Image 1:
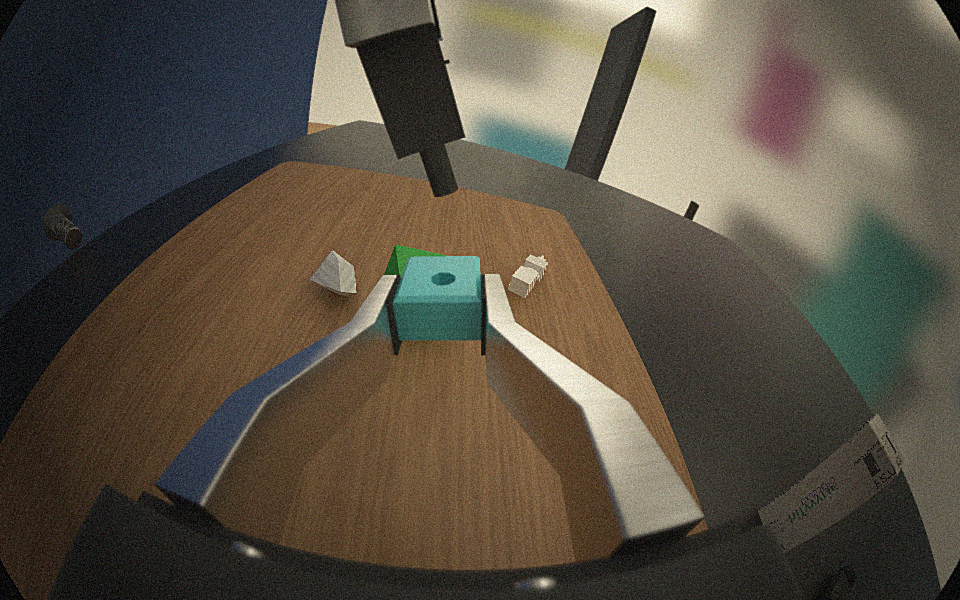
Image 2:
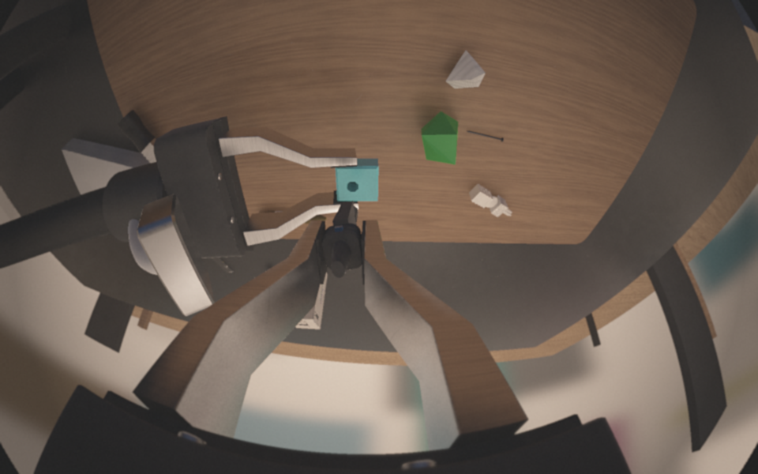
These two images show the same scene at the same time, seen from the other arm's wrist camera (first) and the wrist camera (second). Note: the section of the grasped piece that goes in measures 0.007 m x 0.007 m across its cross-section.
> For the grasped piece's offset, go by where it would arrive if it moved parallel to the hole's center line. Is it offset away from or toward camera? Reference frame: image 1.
Away
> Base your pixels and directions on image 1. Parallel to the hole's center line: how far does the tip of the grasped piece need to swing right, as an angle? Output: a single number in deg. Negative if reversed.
-15
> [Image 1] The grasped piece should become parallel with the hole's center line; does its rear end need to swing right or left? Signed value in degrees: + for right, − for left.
15
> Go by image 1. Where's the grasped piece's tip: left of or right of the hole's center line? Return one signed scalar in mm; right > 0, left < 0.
2
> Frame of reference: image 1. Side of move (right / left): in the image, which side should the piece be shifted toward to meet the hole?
Left
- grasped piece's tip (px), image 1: (446, 192)
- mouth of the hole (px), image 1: (443, 278)
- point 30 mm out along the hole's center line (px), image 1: (438, 185)
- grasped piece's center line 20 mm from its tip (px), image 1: (424, 125)
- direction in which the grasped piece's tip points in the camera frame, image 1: [0.26, 0.79, 0.55]
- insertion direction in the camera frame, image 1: [-0.01, 0.83, 0.56]
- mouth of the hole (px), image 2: (352, 186)
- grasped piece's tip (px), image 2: (352, 211)
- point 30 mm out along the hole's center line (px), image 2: (349, 210)
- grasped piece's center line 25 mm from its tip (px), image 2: (348, 225)
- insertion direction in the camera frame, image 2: [-0.03, -0.60, 0.80]
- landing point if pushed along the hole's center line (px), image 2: (354, 189)
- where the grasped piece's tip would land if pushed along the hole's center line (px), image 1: (449, 276)
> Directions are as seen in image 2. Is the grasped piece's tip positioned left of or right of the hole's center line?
right
